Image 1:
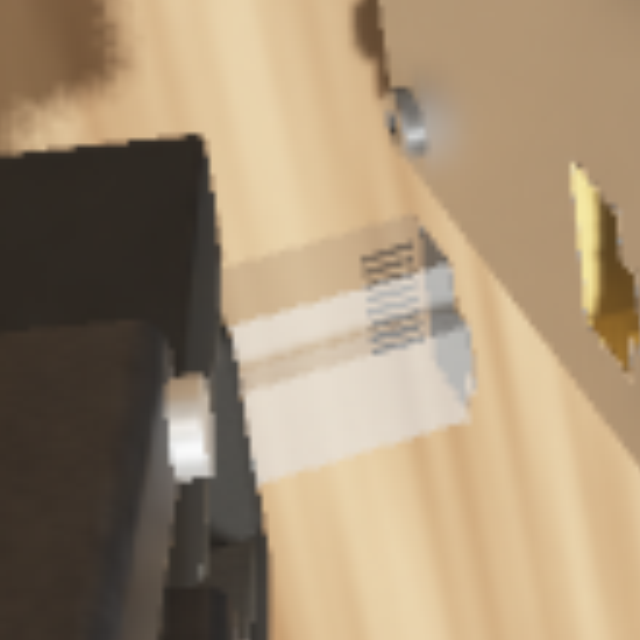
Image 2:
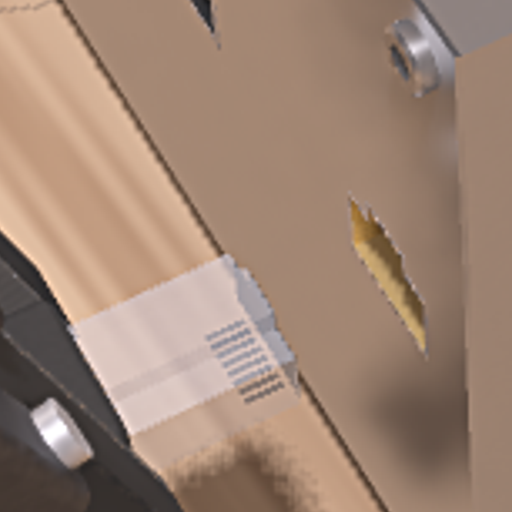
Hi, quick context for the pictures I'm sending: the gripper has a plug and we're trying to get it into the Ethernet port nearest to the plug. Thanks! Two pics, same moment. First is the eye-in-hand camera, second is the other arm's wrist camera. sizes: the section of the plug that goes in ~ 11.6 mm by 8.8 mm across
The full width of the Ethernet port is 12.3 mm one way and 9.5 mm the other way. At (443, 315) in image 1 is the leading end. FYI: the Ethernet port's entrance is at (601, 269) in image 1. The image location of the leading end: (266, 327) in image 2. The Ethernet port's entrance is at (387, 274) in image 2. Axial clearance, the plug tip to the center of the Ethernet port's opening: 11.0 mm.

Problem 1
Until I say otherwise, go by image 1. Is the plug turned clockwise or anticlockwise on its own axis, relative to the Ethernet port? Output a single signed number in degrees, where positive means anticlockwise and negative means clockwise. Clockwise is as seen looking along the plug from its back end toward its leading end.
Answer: 0
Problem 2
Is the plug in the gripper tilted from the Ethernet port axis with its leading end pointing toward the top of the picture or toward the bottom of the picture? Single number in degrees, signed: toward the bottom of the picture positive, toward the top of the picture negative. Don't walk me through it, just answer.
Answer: 0
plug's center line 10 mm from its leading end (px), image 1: (294, 359)
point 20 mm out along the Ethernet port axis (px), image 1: (308, 356)
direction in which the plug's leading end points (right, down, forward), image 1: [0.94, -0.22, 0.26]
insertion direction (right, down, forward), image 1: [0.94, -0.23, 0.26]
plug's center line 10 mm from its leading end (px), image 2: (154, 379)
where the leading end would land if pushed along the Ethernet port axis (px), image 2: (386, 270)
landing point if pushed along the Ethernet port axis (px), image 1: (602, 268)
